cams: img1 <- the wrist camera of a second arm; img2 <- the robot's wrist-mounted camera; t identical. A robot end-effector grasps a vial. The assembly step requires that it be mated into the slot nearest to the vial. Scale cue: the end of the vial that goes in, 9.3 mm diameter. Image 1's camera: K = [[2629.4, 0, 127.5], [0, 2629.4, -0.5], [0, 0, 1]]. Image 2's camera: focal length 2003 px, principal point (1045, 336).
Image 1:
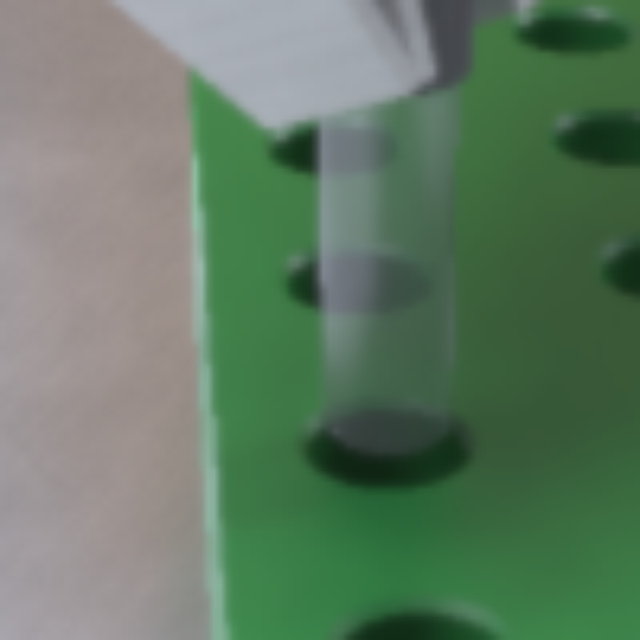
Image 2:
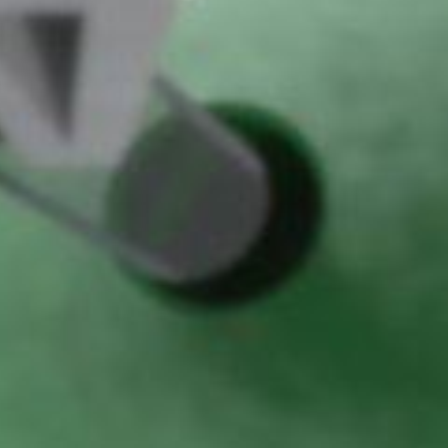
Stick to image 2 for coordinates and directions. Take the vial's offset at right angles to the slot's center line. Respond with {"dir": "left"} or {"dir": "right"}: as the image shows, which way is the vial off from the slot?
{"dir": "left"}
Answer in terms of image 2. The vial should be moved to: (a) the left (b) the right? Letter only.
b
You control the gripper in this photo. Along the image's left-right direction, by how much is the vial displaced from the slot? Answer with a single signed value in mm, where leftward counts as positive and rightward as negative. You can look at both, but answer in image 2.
+0.7 mm
